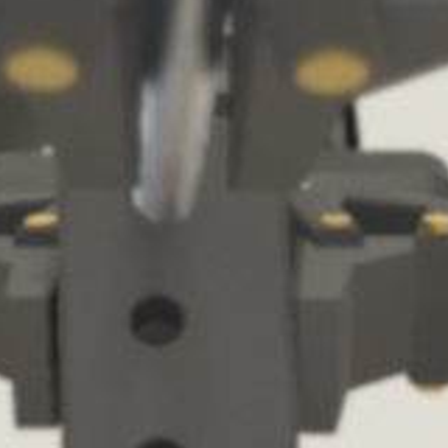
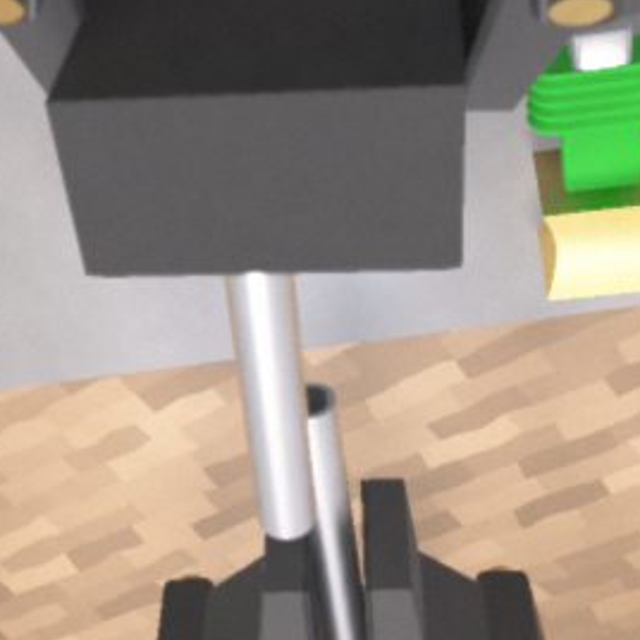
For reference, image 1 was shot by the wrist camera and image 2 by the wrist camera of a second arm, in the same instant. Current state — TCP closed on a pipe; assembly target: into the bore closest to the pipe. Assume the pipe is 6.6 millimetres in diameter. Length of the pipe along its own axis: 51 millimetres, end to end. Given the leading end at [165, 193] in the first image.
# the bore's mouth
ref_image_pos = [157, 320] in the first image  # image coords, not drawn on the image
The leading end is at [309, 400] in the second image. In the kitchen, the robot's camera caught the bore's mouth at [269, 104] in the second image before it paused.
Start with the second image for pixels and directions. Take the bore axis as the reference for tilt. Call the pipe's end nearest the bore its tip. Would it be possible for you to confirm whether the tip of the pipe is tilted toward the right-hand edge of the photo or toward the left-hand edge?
It is tilted toward the left-hand edge.

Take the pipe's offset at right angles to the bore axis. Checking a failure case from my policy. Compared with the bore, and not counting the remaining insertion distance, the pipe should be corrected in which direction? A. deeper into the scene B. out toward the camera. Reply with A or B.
A

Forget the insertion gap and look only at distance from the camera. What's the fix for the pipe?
Move it away from the camera.

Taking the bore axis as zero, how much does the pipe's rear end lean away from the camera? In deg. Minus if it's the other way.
0
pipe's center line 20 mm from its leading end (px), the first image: [175, 103]
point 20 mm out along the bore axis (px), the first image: [155, 268]
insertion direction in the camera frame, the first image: [0.02, 0.22, 0.98]
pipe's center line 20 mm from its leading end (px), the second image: [326, 509]
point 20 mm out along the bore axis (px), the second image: [285, 263]
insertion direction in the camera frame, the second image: [-0.10, -0.76, -0.64]
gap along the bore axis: 40.2 mm
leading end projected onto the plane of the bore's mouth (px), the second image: [282, 108]
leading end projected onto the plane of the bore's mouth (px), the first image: [167, 314]

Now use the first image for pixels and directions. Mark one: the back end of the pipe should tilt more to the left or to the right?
left

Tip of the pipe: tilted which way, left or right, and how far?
3° to the left
